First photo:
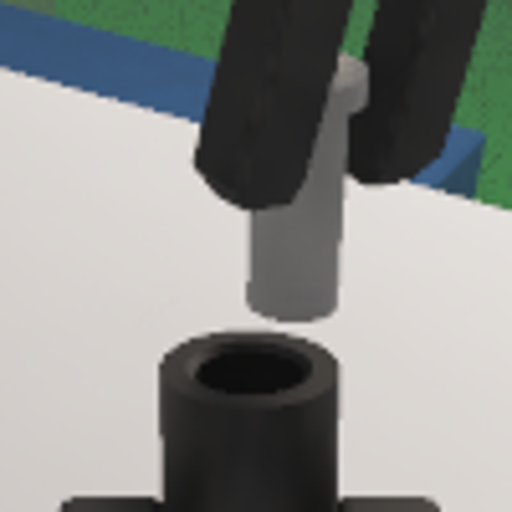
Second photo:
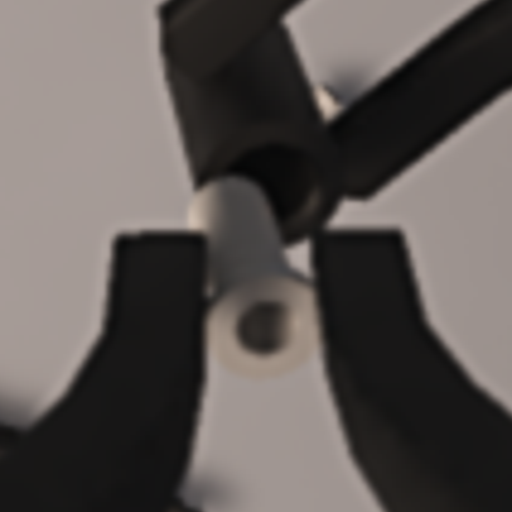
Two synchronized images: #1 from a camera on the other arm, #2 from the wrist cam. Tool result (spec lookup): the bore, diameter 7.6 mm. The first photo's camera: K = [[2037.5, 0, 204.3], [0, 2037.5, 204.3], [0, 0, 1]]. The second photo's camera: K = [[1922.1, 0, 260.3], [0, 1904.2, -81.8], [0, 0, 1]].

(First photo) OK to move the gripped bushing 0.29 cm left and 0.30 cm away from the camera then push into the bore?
Not yet. That move goes the wrong way. Tilt the gripped bushing's tail end 2 degrees away from the camera, pivoting on its tip. Shift the gripped bushing 0.29 cm left and 0.30 cm toward the camera. Then push it straight in.
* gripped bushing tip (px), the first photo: (292, 302)
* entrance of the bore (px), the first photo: (249, 367)
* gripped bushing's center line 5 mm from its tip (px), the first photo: (295, 237)
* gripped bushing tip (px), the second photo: (228, 213)
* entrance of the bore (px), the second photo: (271, 187)
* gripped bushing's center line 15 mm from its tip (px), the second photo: (261, 311)
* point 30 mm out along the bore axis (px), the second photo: (346, 412)
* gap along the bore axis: 0.36 cm
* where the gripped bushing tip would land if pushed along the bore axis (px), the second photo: (221, 190)
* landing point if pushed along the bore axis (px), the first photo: (291, 349)
